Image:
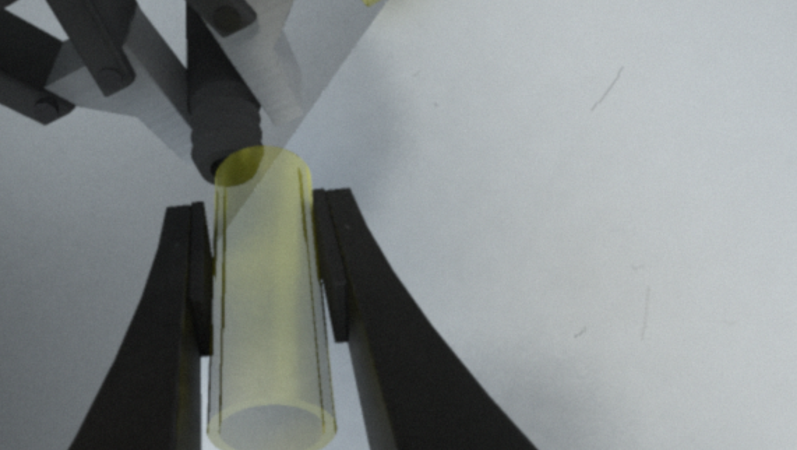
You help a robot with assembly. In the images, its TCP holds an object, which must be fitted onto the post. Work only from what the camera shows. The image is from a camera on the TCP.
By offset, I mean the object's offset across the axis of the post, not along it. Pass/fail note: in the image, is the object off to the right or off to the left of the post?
Off to the right
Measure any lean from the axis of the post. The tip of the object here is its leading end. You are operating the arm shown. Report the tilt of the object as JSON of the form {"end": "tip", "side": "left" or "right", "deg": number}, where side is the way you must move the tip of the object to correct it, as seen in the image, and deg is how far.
{"end": "tip", "side": "left", "deg": 3}
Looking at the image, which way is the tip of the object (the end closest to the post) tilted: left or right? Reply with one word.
right
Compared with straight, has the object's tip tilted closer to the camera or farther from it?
Farther from the camera.
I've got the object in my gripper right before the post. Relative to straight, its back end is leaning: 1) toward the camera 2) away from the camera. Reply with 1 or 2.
1
